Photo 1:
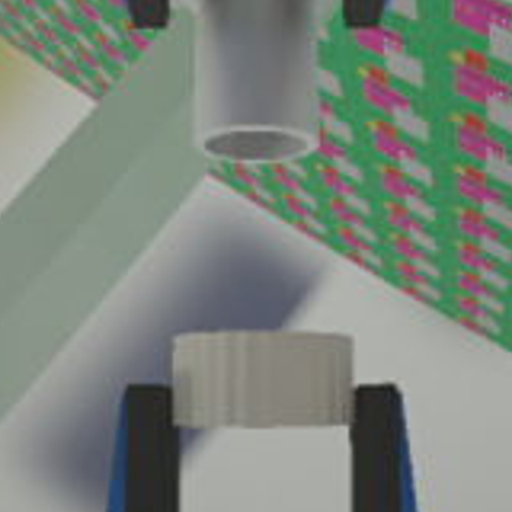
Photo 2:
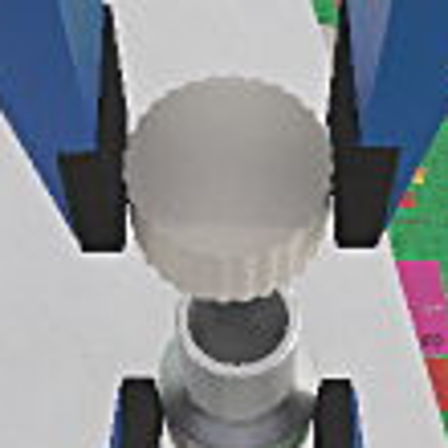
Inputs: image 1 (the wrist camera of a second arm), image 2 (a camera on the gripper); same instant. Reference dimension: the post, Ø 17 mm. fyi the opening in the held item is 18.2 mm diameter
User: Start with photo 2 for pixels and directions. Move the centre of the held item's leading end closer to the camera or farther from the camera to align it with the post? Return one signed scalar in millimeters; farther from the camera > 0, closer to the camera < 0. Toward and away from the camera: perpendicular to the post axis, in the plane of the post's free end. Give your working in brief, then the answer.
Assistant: Photo 2: leading end at [229, 212], post at [237, 317]
Photo 1: leading end at [263, 338], post at [255, 146]
Let g be the gap along the axis, d the offset away from photo 2's camera, and s the offset to the right in photo 2
s ≈ -0.9 mm
In photo 2 it looks 12.3 mm out along the axis: 0.39 g + 0.92 d + 0.01 s = 12.3
In photo 1 it looks 25.3 mm out along the axis: 0.96 g + 0.29 d + 0.01 s = 25.3
Solving: g = 25.6 mm, d = 2.5 mm
=> -2.5
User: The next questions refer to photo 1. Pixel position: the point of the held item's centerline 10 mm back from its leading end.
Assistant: [263, 414]
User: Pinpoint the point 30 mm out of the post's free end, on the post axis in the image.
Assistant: [255, 370]
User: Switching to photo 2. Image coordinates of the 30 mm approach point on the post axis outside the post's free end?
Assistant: [236, 214]
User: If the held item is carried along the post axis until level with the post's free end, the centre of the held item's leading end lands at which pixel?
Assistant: [231, 300]
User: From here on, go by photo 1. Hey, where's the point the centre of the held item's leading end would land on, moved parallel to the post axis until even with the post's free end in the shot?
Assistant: [263, 151]
